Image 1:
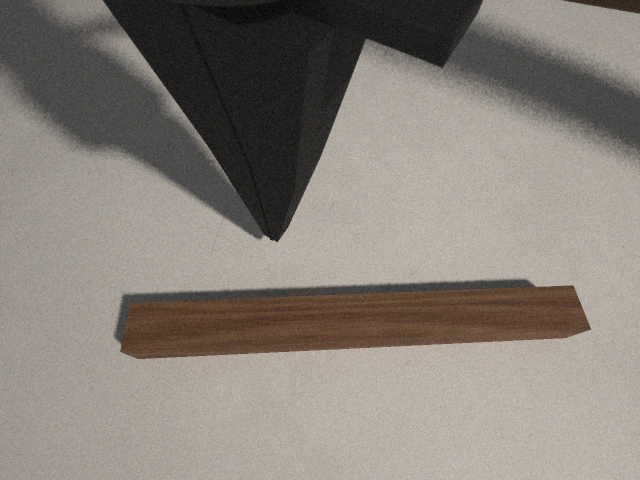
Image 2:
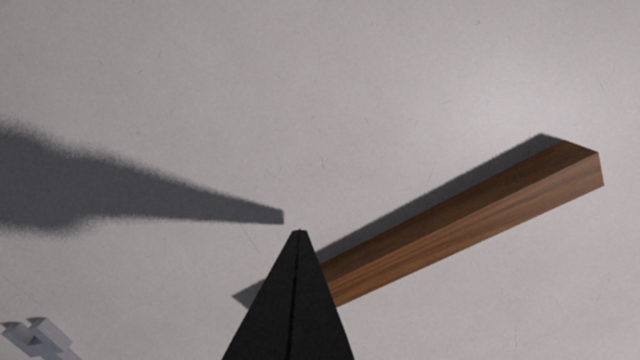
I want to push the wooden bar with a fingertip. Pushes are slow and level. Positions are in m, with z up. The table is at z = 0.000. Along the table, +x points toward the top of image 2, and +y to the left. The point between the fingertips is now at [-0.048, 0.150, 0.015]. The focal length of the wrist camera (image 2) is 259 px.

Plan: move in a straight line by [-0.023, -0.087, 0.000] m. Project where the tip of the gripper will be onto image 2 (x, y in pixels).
[444, 263]

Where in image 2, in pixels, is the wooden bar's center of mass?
[398, 251]

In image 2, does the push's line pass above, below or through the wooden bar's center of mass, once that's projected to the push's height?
Through it

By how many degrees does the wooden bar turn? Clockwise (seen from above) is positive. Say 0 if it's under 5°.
0

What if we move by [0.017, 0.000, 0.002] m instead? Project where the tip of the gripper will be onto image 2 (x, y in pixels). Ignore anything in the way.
[298, 212]

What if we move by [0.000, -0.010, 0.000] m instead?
[317, 235]

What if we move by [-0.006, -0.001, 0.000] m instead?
[302, 243]

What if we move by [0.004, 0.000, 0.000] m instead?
[299, 230]
